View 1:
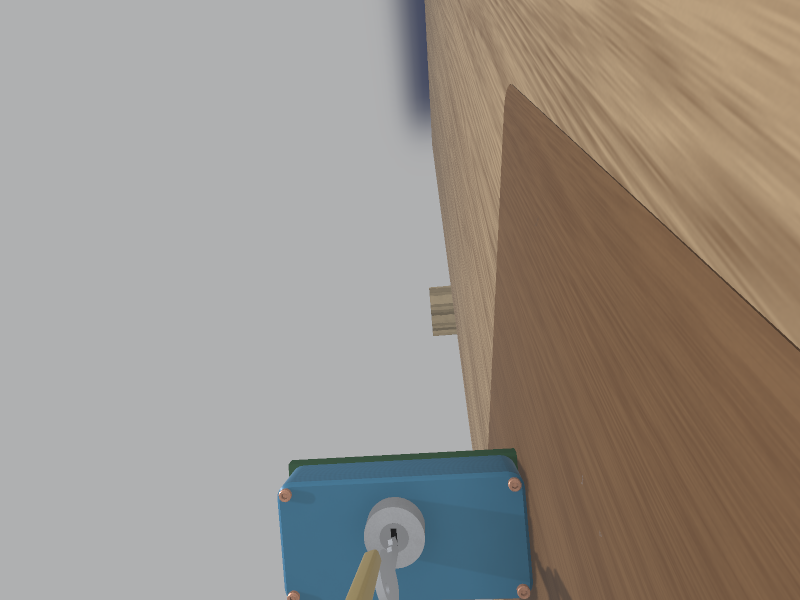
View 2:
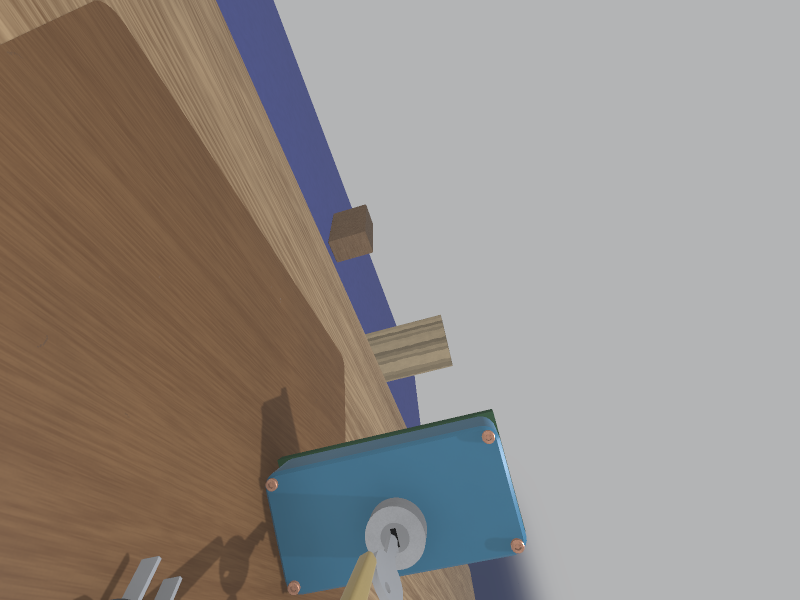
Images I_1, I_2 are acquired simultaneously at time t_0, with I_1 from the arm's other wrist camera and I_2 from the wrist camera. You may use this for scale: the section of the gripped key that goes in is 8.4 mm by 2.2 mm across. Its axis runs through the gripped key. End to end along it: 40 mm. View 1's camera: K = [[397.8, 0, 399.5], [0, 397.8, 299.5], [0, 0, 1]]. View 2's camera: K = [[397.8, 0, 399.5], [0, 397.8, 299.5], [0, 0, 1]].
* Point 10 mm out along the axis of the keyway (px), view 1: [392, 550]
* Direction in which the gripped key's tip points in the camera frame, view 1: [0.10, 0.03, 0.99]
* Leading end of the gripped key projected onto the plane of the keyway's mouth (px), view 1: [394, 537]
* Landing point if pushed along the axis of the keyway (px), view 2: [394, 537]
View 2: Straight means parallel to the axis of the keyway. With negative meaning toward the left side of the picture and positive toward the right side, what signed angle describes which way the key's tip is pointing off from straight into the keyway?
-2°
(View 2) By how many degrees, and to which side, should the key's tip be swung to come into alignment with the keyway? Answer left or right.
2 degrees, right
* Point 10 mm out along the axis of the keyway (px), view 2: [391, 549]
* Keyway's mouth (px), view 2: [394, 537]
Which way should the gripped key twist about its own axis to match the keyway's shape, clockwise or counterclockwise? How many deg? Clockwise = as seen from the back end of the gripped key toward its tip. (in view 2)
17° clockwise
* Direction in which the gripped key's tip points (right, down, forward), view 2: [0.10, 0.03, 0.99]
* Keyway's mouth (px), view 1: [394, 537]
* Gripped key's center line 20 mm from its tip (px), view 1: [388, 565]
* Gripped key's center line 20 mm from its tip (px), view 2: [389, 565]
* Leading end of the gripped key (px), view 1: [394, 539]
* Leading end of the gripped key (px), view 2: [394, 539]
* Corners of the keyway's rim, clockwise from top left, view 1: [390, 528], [396, 528], [397, 546], [392, 547]
